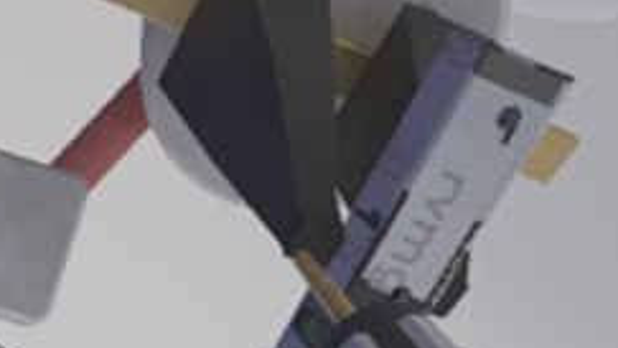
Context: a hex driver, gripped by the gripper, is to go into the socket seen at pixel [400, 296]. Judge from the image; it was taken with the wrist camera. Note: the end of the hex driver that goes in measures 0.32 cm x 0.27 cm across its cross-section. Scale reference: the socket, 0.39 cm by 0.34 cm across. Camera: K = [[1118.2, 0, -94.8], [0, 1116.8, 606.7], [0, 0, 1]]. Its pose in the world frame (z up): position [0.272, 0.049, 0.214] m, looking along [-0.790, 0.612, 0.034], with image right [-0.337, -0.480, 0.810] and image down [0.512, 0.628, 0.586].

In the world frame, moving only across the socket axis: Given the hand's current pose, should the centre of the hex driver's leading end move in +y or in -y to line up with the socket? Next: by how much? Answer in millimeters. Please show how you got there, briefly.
Move right ≈ 17.4 mm, along [-0.27, -0.49, 0.83]
Move down in the image ≈ 6.4 mm, along [0.01, 0.86, 0.51]
y: 17.4 × -0.49 + 6.4 × 0.86 = -3.0 mm
Final answer: -y, 3.0 mm
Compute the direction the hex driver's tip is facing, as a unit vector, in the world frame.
[-0.96, 0.12, -0.24]
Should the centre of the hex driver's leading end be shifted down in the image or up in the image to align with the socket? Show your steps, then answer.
Tip at (302,259), socket at (400,296)
Gap along the axis ≈ 2.7 mm
Pushed straight in, it lands at (298,255)
Its miss has a component of 40.4 px up in the image
Scale that way ≈ 6.34 px/mm
Offset = 40.4 / 6.34 = 6.4 mm
Final answer: Down
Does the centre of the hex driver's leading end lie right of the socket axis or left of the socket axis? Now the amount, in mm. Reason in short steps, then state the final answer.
Tip at (302,259), socket at (400,296)
Gap along the axis ≈ 2.7 mm
Pushed straight in, it lands at (298,255)
Its miss has a component of 110.0 px left
Scale that way ≈ 6.32 px/mm
Offset = 110.0 / 6.32 = 17.4 mm
Final answer: Left, 17.4 mm
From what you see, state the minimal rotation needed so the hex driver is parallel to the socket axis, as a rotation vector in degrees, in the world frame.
[0, 1, -1]
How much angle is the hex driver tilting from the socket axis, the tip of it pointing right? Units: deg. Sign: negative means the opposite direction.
0
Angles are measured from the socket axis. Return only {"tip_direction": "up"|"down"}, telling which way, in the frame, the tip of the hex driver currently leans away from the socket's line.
{"tip_direction": "up"}
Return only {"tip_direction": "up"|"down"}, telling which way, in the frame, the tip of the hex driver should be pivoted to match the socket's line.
{"tip_direction": "down"}
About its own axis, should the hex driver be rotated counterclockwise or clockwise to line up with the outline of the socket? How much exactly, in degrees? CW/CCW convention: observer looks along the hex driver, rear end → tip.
Unclear from this view: somewhere between 10 degrees clockwise and 21 degrees counterclockwise. A closer look or another angle would help.
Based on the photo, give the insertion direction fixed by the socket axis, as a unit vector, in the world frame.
[-0.96, 0.15, -0.23]
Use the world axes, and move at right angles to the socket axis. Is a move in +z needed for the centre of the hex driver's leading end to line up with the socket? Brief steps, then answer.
Move right ≈ 17.4 mm, along [-0.27, -0.49, 0.83]
Move down in the image ≈ 6.4 mm, along [0.01, 0.86, 0.51]
z: 17.4 × 0.83 + 6.4 × 0.51 = 17.7 mm
Final answer: Yes
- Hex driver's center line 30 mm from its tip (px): (351,325)
